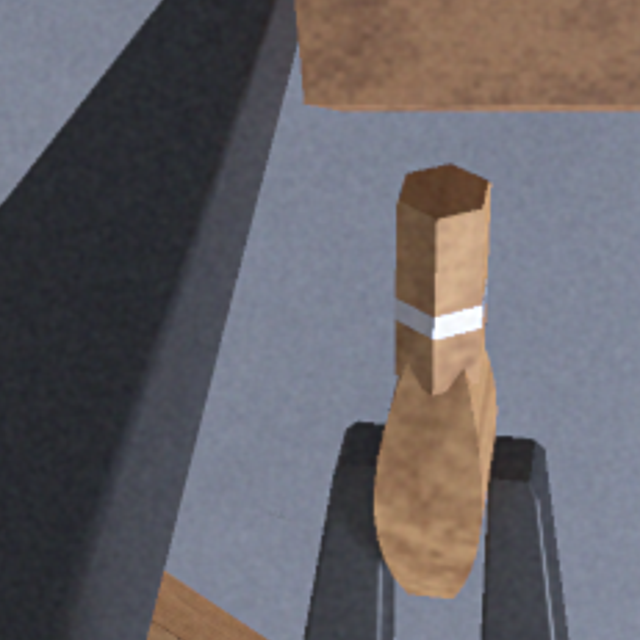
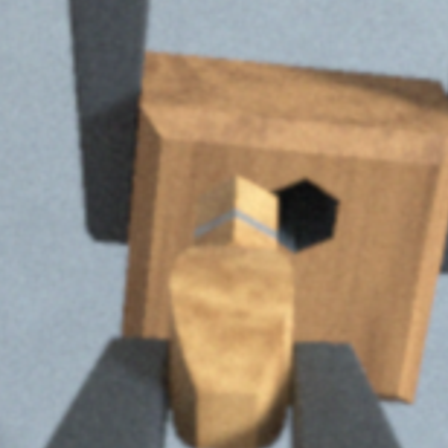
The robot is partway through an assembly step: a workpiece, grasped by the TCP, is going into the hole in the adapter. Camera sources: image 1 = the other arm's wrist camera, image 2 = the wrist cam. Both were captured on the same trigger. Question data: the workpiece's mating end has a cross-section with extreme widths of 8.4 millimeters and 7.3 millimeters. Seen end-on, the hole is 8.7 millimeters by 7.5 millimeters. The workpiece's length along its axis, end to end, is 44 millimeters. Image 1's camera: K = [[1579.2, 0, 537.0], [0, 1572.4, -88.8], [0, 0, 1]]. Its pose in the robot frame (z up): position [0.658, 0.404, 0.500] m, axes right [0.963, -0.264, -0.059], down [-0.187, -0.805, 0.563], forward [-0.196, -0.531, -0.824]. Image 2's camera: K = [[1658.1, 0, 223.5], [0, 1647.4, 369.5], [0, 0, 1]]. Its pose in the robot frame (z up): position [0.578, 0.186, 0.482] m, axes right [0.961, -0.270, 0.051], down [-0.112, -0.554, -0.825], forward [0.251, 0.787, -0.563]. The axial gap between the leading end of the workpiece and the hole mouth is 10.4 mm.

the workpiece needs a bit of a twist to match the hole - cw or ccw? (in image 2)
cw
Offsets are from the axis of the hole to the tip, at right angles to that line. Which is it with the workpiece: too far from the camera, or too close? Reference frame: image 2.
Too close to the camera, 5.3 mm.
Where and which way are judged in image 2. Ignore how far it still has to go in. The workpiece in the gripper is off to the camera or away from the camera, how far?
To the camera, 5.3 mm.
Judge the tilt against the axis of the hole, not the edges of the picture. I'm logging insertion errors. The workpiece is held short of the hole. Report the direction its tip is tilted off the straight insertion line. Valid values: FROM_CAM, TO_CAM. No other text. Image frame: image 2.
FROM_CAM
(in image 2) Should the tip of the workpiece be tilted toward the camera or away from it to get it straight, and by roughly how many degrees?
Toward the camera, 4°
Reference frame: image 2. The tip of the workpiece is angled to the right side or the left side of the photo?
It is angled to the right side.
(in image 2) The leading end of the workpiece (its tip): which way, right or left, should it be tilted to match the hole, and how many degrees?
Left, 2°
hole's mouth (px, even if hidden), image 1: (532, 60)
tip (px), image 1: (444, 190)
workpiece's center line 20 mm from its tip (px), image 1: (439, 378)
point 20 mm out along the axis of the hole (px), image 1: (532, 249)
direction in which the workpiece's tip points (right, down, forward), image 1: [0.05, -0.90, -0.43]
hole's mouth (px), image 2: (300, 216)
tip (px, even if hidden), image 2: (236, 215)
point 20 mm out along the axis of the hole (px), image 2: (313, 302)
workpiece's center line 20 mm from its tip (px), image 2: (232, 295)
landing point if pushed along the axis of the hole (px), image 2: (234, 175)
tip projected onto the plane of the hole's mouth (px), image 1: (440, 87)
